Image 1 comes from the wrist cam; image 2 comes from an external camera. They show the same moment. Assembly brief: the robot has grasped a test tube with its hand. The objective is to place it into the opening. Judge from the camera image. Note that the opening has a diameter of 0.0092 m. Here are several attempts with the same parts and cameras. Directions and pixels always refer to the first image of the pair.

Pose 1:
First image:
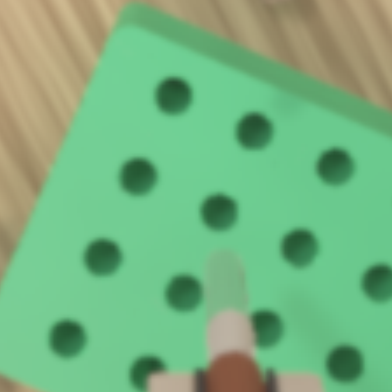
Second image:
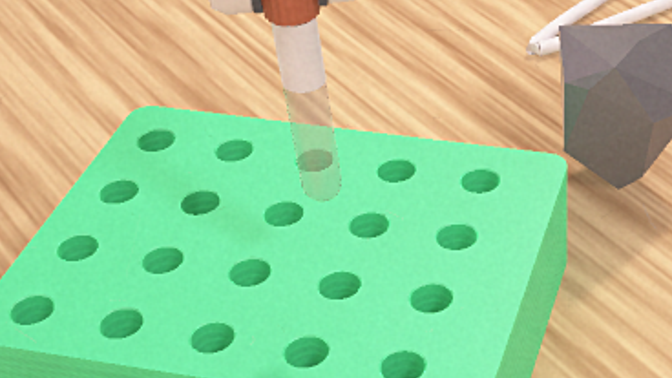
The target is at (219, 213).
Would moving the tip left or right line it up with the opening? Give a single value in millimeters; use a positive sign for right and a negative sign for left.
0
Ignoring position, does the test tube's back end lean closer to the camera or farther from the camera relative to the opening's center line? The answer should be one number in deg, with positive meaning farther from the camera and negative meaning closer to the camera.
0
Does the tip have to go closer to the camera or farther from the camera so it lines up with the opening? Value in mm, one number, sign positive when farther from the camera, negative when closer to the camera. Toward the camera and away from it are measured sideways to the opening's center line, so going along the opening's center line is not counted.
0

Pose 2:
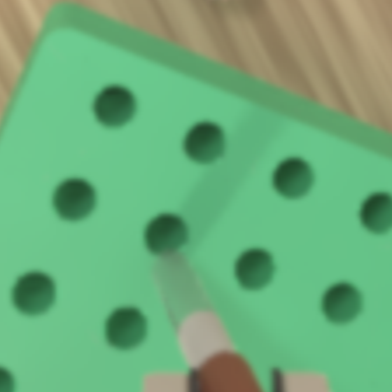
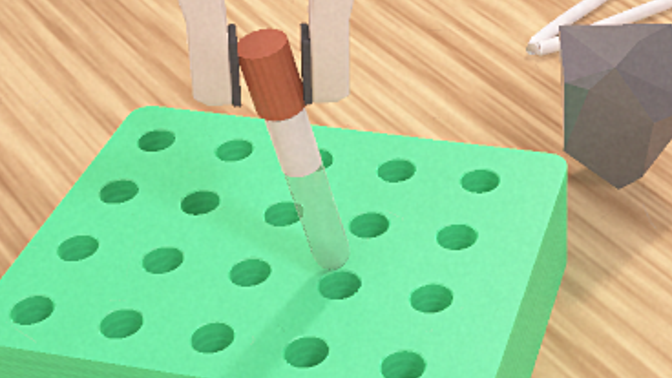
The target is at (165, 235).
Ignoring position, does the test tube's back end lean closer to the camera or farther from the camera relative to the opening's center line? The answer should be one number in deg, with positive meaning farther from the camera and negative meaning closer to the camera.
2
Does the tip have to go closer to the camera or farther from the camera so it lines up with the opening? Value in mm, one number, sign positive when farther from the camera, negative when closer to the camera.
-5

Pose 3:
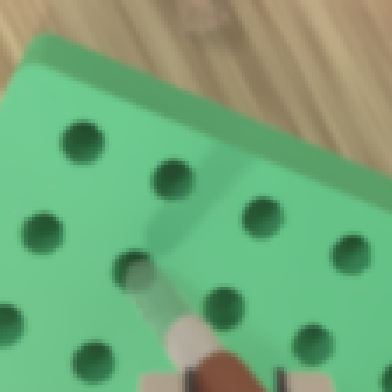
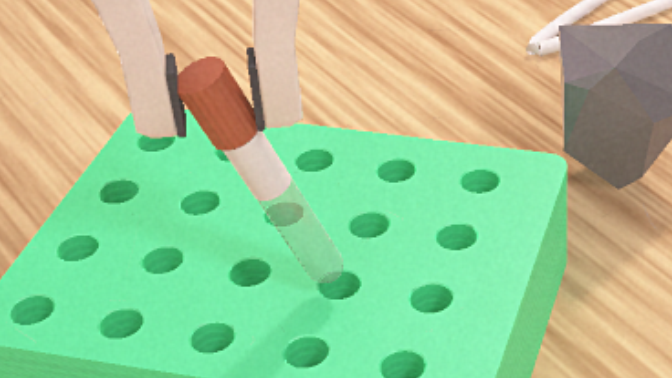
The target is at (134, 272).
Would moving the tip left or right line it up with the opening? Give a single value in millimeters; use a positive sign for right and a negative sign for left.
-1
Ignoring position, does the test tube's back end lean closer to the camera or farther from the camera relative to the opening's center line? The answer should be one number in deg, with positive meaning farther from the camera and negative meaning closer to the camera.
-2
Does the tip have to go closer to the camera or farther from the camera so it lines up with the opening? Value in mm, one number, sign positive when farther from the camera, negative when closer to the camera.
1

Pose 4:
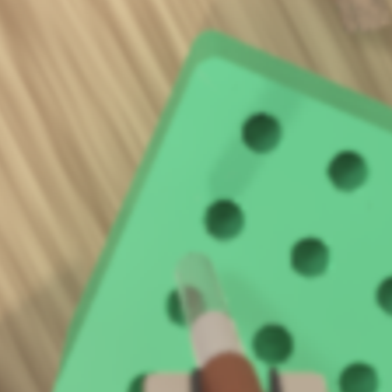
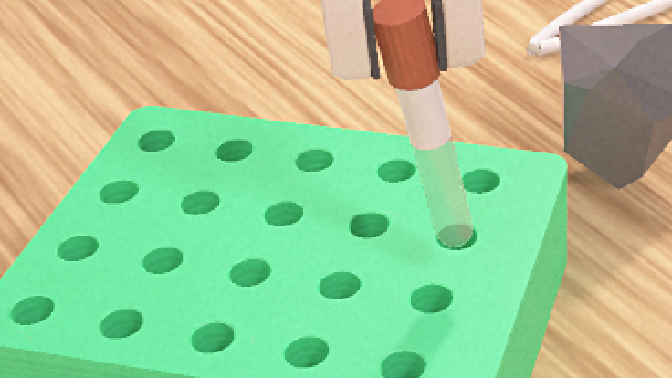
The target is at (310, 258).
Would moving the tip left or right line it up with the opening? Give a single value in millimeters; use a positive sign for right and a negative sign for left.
25
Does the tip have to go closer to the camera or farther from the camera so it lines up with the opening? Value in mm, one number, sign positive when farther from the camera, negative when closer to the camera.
7

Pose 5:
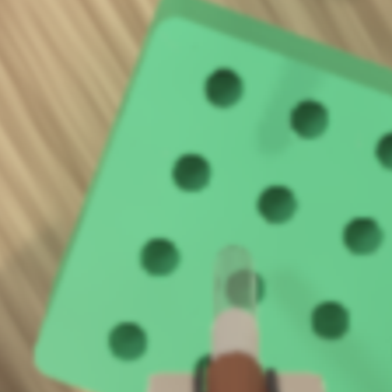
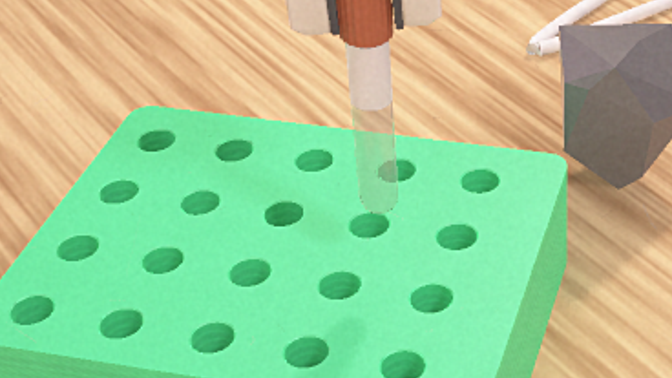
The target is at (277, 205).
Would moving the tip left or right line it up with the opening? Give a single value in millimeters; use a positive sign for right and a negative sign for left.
11
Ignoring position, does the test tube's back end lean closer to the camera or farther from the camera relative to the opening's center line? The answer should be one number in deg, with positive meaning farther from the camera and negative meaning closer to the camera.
-1
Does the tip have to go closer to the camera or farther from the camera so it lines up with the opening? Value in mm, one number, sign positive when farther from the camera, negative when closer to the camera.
-2

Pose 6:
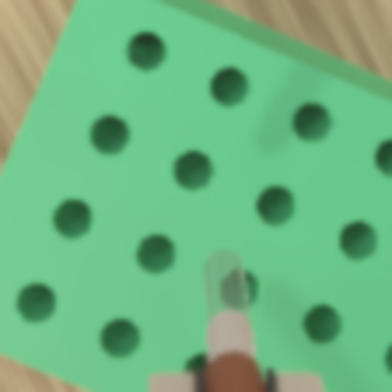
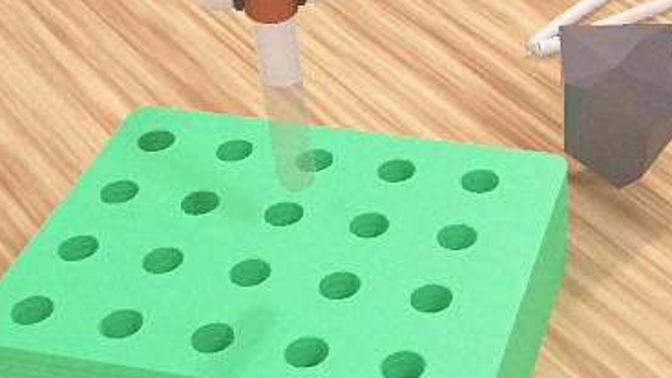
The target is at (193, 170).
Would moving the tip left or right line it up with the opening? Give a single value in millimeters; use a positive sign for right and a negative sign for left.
-4
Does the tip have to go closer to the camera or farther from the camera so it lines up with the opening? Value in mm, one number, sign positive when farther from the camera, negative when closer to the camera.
-13
